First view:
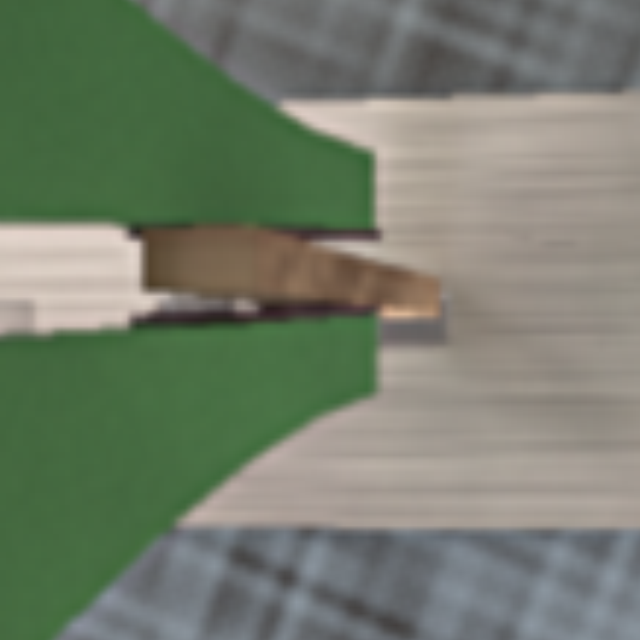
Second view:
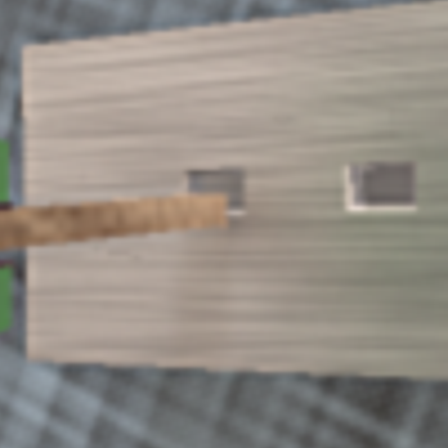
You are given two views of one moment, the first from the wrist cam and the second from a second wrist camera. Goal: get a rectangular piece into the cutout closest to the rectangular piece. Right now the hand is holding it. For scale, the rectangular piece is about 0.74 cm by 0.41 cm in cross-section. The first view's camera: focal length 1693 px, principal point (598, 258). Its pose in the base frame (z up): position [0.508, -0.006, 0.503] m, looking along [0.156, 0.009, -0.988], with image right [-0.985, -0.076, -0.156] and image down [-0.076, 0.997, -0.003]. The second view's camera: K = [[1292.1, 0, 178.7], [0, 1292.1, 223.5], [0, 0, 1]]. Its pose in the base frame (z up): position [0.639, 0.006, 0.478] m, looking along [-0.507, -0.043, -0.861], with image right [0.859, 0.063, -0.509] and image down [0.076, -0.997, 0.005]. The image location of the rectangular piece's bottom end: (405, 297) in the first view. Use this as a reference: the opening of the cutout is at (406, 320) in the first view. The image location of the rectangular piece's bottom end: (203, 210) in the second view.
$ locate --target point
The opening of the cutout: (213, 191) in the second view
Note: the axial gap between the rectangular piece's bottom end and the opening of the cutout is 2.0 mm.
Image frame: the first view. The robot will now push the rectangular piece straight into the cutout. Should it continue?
Not yet. Swing the rectangular piece's rear end 3 degrees down in the image and 5 degrees away from the camera, pivoting on its tip. Move the rectangular piece 2 mm down in the image and 1 mm away from the camera. Then push it straight in.
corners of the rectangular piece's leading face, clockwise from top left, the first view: (370, 279), (440, 277), (440, 316), (371, 317)
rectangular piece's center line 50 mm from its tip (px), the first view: (279, 274)
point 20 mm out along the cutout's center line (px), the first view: (349, 327)
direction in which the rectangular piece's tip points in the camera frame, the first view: [0.08, 0.06, 1.00]
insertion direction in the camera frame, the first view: [0.16, 0.00, 0.99]
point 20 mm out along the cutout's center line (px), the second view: (131, 188)
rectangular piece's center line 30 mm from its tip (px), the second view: (53, 223)
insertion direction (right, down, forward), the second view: [0.51, 0.00, 0.86]
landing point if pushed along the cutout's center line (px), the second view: (210, 210)
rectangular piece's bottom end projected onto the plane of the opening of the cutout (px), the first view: (410, 297)

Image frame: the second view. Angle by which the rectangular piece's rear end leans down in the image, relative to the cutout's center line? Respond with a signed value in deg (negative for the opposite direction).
+3

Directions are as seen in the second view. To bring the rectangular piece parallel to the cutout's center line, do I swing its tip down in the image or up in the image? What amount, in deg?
down, 3 degrees

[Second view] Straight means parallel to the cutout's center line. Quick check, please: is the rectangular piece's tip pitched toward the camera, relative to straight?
Yes

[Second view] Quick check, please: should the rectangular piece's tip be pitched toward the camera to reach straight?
No
